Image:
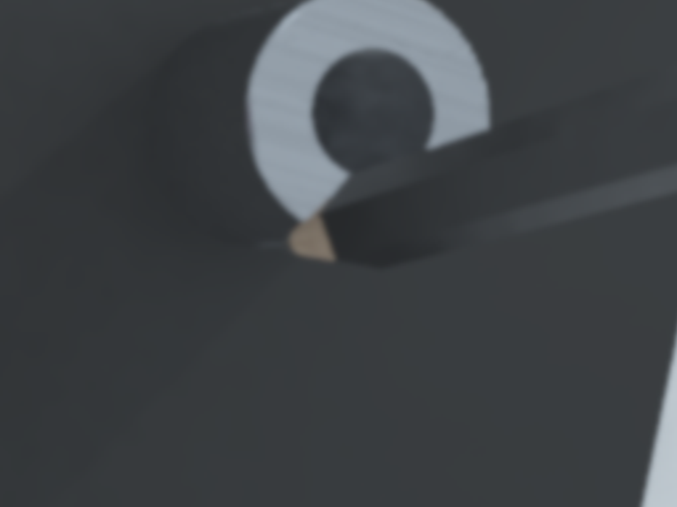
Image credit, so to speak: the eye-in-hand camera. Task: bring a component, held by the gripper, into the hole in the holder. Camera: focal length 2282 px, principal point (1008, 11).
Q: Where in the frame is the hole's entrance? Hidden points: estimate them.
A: (374, 113)
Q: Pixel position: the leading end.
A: (285, 246)
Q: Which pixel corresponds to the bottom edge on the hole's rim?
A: (379, 179)
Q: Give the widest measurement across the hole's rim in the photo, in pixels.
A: 132 px
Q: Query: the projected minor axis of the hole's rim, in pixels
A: 123 px
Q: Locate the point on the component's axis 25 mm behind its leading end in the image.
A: (390, 214)
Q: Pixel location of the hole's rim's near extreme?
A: (311, 118)
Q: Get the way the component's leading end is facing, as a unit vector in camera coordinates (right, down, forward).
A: [-0.65, 0.20, 0.74]
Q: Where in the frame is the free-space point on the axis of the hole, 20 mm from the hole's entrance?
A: (458, 101)
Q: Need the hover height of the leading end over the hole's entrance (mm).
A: 2 mm
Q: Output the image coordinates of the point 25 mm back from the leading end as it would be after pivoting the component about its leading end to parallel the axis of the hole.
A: (390, 241)
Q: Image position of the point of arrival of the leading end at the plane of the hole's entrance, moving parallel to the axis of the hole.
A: (276, 246)
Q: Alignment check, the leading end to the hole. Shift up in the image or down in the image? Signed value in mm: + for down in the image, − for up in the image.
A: -13
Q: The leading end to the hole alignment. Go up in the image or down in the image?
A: Up
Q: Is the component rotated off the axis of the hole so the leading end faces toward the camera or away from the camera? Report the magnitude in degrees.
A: Toward, 0.8°
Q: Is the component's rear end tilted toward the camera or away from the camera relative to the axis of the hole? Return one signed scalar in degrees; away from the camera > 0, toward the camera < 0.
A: 0.8
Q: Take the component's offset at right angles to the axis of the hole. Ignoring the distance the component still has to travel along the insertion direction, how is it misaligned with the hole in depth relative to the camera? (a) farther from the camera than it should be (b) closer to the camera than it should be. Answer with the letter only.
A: b
